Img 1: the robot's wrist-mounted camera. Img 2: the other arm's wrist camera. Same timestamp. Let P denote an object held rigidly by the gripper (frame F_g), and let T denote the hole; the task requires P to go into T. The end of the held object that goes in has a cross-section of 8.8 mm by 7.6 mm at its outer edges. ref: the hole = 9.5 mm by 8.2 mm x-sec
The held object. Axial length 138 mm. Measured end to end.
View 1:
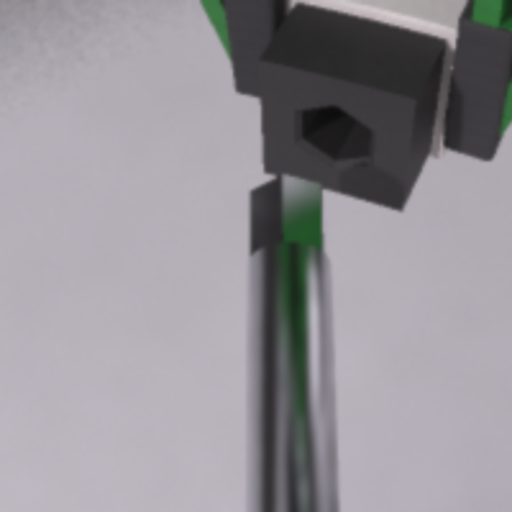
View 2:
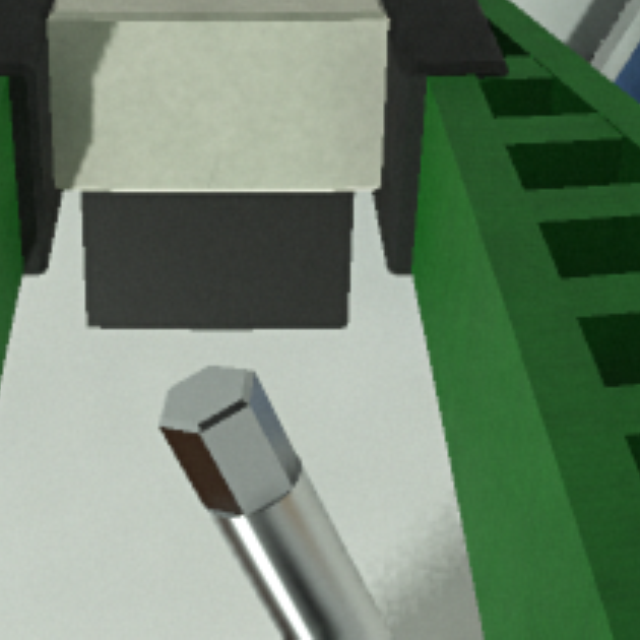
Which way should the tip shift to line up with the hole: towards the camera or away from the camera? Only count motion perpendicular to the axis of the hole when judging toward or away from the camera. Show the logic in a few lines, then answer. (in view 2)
View 2: tip at [204, 393], hole at [217, 259]
View 1: tip at [288, 196], hole at [334, 138]
Let g be the gap along the axis, d the offset away from view 2's camera, and s the offset to the right in view 2
s ≈ -1.0 mm
In view 2 it looks 10.8 mm out along the axis: 0.86 g - 0.51 d = 10.8
In view 1 it looks 8.1 mm out along the axis: 0.75 g + 0.63 d - 0.19 s = 8.1
Solving: g = 11.7 mm, d = -1.4 mm
Answer: away
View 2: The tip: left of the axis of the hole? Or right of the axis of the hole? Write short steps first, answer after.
Tip at [204, 393], hole at [217, 259]
Gap along the axis ≈ 11.8 mm
Pushed straight in, it lands at [203, 269]
Its miss has a component of 13.8 px left
Scale that way ≈ 13.48 px/mm
Offset = 13.8 / 13.48 = 1.0 mm
Answer: left
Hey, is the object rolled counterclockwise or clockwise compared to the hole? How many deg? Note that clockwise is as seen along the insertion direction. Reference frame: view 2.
counterclockwise, 7°
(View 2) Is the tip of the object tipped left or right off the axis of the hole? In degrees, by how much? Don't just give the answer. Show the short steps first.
Tip at [204, 393]
20 mm back along its center line: [293, 558]
If it were straight, that would be at [204, 570]
The difference has a component of 88.3 px right
At about 11.84 px/mm, that's 88.3 / 11.84 = 7.5 mm
Its back end leans asin(7.5 / 20) = 22° that way, so its tip points left
Answer: left, 22°
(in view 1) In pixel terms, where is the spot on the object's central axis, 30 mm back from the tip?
[291, 433]
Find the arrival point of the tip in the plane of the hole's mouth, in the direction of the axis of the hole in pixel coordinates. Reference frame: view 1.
[325, 127]
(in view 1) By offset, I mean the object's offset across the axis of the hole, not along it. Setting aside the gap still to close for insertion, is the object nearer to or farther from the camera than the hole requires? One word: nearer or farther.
nearer
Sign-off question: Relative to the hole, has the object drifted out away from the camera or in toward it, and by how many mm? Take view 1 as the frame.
In toward the camera, 1.0 mm
